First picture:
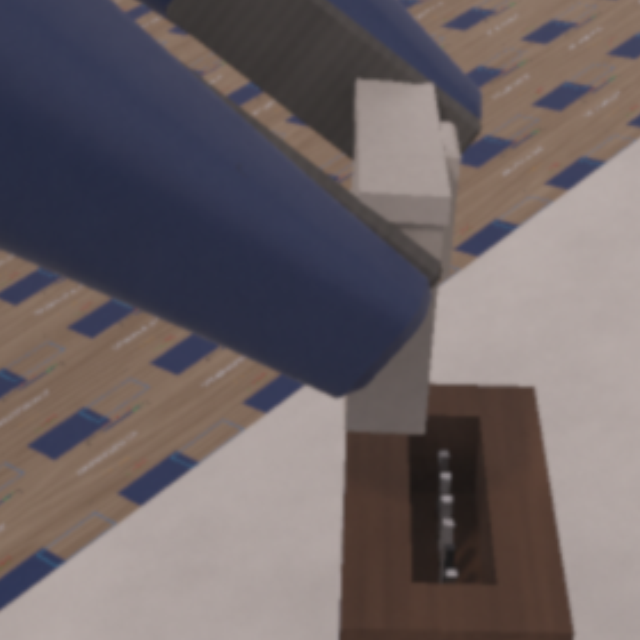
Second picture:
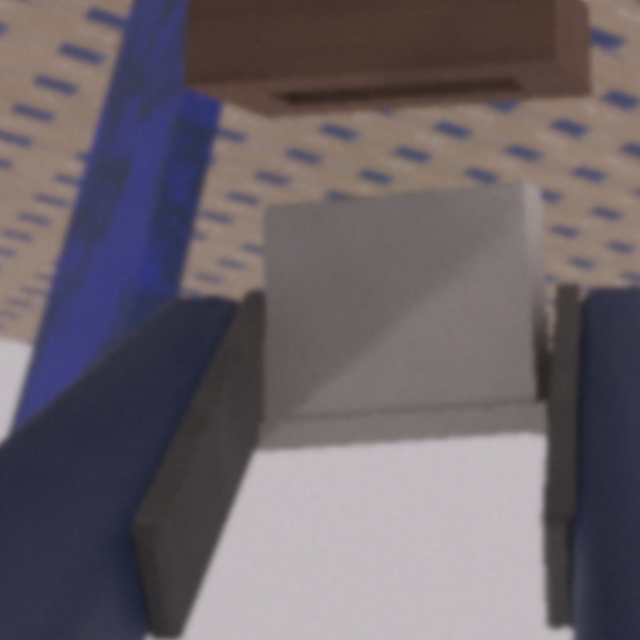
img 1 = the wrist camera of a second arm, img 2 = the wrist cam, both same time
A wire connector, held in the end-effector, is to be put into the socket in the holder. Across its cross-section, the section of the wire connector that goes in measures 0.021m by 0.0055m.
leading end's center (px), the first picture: (380, 361)
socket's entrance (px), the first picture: (448, 493)
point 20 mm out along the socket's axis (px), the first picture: (463, 251)
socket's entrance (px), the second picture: (398, 91)
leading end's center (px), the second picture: (403, 195)
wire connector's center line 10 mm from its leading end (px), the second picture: (408, 326)
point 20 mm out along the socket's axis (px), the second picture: (394, 333)
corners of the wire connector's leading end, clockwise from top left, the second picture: (263, 205), (523, 179), (540, 185), (293, 209)
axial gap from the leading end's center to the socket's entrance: 9.5 mm
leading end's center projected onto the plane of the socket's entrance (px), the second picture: (405, 77)
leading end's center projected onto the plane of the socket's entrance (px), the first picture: (375, 472)

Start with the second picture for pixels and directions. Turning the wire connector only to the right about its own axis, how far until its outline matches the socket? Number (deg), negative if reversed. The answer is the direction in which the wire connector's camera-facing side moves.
+1

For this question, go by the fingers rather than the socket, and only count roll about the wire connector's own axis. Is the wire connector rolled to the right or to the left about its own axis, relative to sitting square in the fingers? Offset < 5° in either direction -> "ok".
left

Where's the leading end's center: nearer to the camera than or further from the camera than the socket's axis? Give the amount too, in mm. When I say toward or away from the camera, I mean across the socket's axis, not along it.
6.0 mm nearer

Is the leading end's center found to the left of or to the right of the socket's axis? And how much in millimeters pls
0.5 mm right

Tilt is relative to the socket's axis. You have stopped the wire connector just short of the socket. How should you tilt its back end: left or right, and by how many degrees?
Left, 3°

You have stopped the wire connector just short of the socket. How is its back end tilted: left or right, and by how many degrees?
Right, 3°

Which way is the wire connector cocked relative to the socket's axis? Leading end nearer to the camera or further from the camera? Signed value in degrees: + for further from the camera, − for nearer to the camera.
-1

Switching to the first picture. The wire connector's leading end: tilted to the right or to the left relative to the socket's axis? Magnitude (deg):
2° left
